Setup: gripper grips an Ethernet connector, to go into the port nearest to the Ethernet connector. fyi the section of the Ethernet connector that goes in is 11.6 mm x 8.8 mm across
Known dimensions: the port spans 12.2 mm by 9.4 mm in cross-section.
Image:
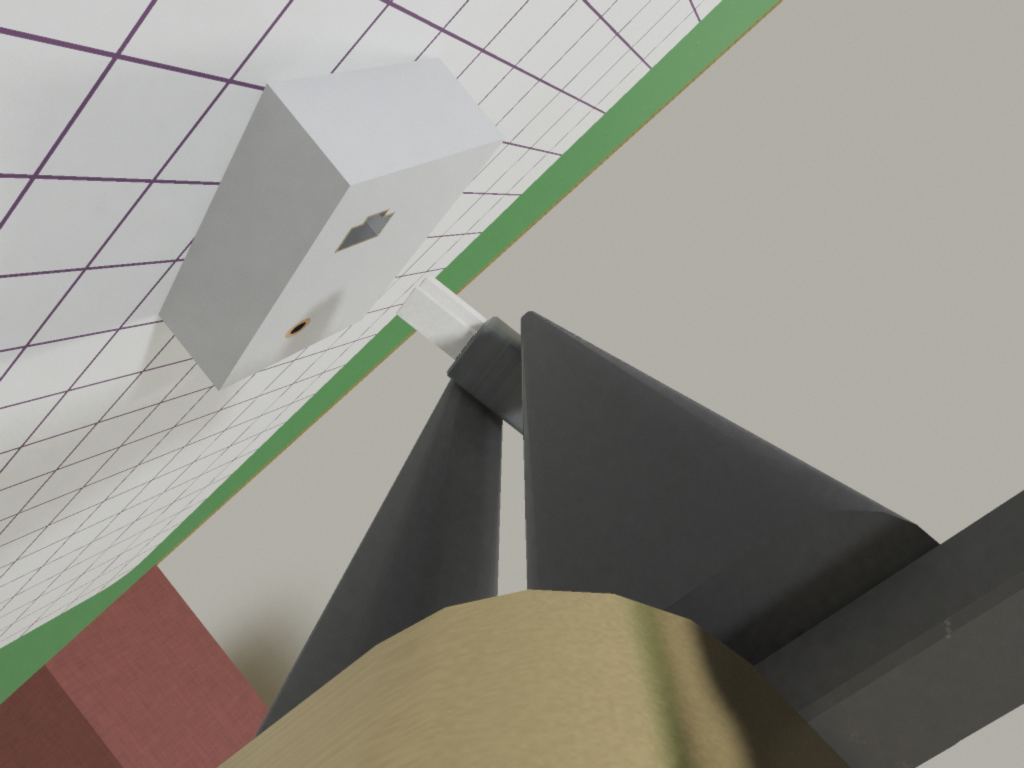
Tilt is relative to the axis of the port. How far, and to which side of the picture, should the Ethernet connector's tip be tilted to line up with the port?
13° to the right
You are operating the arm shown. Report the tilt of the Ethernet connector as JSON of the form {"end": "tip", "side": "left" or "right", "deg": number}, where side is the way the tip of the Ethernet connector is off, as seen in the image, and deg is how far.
{"end": "tip", "side": "left", "deg": 13}
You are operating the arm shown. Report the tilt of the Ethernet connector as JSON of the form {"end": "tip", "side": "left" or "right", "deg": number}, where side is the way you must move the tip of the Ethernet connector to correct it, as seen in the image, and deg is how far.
{"end": "tip", "side": "right", "deg": 13}
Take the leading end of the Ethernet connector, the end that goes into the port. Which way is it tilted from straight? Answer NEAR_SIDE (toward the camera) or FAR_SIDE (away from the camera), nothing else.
NEAR_SIDE
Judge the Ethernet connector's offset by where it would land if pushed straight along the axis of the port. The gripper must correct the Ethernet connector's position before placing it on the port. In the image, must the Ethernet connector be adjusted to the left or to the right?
To the right
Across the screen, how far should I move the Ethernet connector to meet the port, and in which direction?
0.9 mm to the right
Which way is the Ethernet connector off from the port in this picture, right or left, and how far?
Left, 0.9 mm
